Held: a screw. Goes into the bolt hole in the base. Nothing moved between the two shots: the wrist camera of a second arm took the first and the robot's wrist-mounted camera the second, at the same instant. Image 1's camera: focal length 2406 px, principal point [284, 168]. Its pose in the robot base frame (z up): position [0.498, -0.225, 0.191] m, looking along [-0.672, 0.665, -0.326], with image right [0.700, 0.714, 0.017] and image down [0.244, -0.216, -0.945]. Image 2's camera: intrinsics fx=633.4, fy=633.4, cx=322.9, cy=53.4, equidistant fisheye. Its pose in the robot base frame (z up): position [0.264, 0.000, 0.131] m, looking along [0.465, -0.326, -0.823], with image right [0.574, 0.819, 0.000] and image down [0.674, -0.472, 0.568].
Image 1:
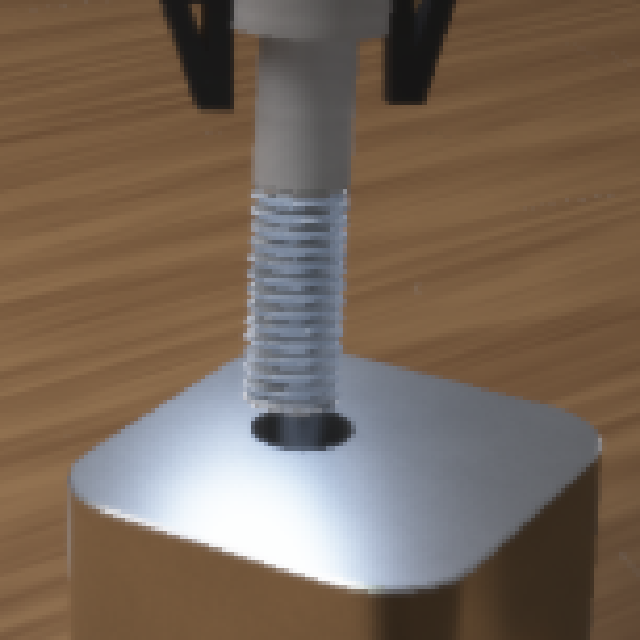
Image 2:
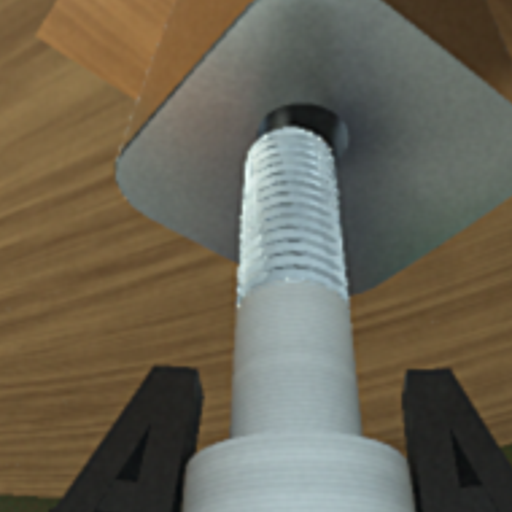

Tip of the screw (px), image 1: [290, 400]
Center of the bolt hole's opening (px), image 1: [302, 428]
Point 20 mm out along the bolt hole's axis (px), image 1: [305, 274]
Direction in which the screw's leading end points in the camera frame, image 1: [-0.05, 0.98, 0.20]
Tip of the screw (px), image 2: [290, 162]
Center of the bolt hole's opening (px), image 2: [302, 138]
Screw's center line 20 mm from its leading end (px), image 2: [292, 271]
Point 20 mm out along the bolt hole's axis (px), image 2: [298, 253]
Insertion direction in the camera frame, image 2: [0.00, -0.57, 0.82]
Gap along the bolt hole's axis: 4.1 mm
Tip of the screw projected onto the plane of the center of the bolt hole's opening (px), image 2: [291, 141]
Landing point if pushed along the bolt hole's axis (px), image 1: [290, 431]
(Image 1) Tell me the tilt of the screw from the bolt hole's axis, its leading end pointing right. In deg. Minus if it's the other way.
-1.6
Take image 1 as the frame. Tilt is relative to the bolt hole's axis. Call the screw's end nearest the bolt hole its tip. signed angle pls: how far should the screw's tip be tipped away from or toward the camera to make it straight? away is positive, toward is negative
+7.3°
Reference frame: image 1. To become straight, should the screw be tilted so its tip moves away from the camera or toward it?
It should be tilted so its tip moves away from the camera.
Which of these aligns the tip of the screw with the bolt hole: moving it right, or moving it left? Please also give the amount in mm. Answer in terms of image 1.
Right, 1.4 mm
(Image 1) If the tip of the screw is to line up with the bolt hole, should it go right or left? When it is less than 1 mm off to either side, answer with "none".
Right
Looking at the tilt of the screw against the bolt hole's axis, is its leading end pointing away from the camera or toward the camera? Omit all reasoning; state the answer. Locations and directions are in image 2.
Away
